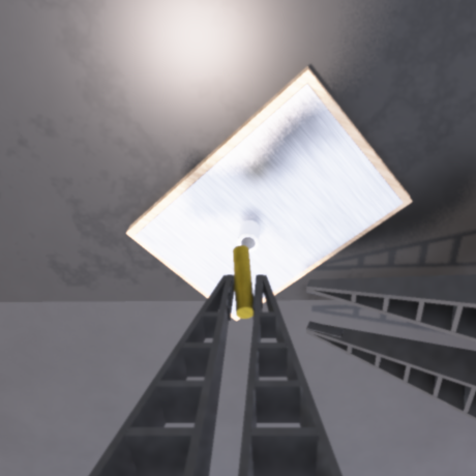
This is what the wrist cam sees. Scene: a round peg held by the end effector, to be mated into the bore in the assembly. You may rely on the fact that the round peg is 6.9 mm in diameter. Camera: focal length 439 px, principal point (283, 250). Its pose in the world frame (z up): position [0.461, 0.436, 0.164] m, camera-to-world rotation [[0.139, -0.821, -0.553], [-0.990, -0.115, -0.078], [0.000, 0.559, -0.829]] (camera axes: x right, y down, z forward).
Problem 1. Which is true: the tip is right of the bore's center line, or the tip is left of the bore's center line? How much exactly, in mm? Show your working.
Tip at (240, 250), bore at (248, 243)
Gap along the axis ≈ 22.5 mm
Pushed straight in, it lands at (244, 223)
Its miss has a component of 5.8 px left
Scale that way ≈ 2.18 px/mm
Offset = 5.8 / 2.18 = 2.7 mm
So: Left, 2.7 mm

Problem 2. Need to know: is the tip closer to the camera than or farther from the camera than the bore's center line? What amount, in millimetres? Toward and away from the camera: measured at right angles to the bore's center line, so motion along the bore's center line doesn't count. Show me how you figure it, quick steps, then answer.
Tip at (240, 250), bore at (248, 243)
Gap along the axis ≈ 22.5 mm
Pushed straight in, it lands at (244, 223)
Its miss has a component of 19.6 px closer to the camera
Scale that way ≈ 1.84 px/mm
Offset = 19.6 / 1.84 = 10.7 mm
So: Closer, 10.7 mm

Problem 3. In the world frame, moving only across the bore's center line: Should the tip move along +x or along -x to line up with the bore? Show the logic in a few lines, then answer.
Move right ≈ 2.7 mm, along [-0.02, -1.00, 0.00]
Move farther from the camera ≈ 10.6 mm, along [-1.00, 0.02, 0.00]
x: 2.7 × -0.02 + 10.6 × -1.0 = -10.7 mm
So: -x

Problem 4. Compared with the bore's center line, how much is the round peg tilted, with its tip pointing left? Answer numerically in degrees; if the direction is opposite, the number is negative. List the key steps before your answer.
Tip at (240, 250)
30 mm back along its center line: (245, 310)
If it were straight, that would be at (234, 298)
The difference has a component of 12.6 px right
At about 2.79 px/mm, that's 12.6 / 2.79 = 4.5 mm
Its rear end leans asin(4.5 / 30) = 9° that way, so its tip points left
So: 9

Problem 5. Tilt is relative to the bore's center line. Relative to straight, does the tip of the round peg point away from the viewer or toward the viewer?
toward

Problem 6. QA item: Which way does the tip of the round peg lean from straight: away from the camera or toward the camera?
The tip leans 11° toward the camera.

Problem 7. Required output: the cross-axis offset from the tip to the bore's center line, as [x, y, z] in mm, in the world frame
[-10.7, -2.5, 0.0]

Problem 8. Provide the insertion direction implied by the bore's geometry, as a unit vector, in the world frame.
[0.00, 0.00, -1.00]

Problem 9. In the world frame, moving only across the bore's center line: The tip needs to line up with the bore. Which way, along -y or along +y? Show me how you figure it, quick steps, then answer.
Move right ≈ 2.7 mm, along [-0.02, -1.00, 0.00]
Move farther from the camera ≈ 10.6 mm, along [-1.00, 0.02, 0.00]
y: 2.7 × -1.0 + 10.6 × 0.02 = -2.5 mm
So: -y

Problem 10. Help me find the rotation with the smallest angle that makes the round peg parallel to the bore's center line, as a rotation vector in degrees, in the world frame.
[-8, 11, 0]
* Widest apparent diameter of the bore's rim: 15 px
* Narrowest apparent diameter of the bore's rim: 13 px
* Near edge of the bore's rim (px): (249, 236)
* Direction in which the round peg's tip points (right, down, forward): [-0.12, -0.72, 0.69]
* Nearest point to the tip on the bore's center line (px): (244, 272)
